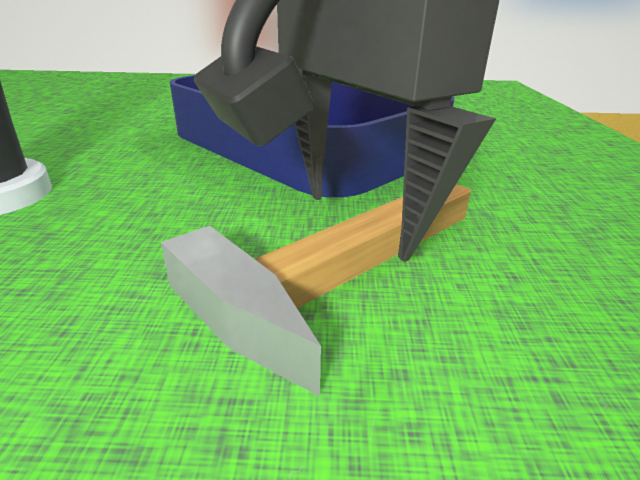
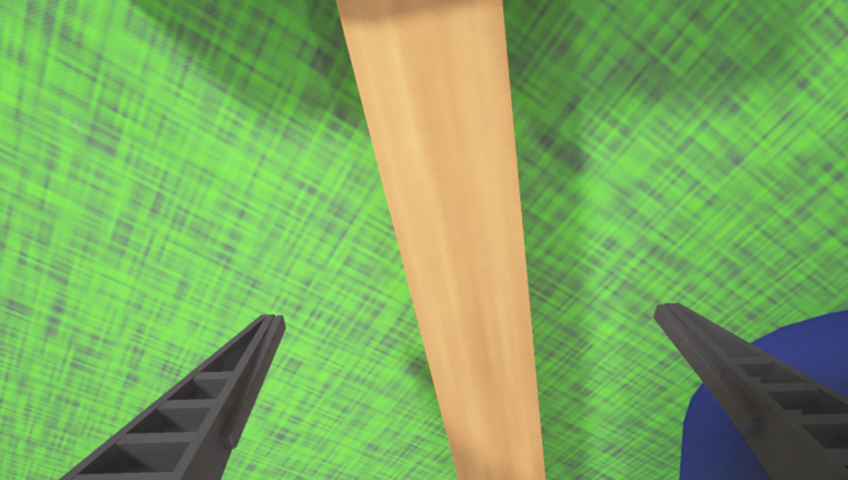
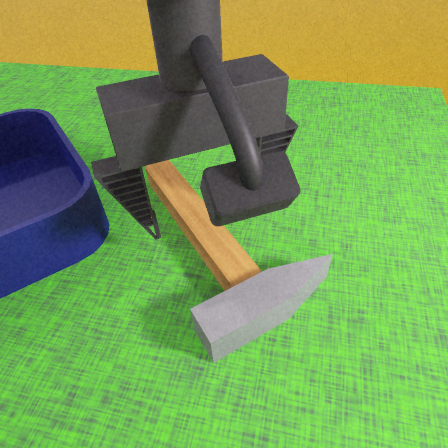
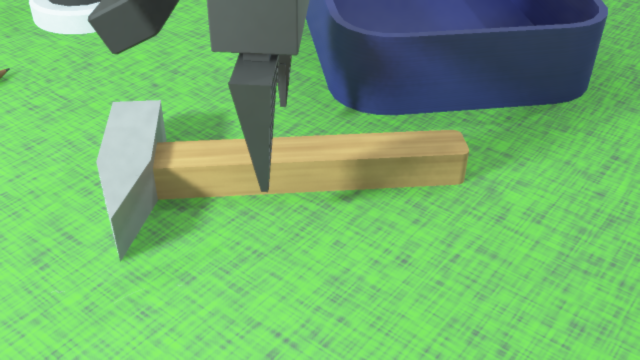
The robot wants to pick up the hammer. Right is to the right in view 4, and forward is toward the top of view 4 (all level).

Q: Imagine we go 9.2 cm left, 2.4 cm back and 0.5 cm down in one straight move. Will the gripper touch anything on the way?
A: Yes.
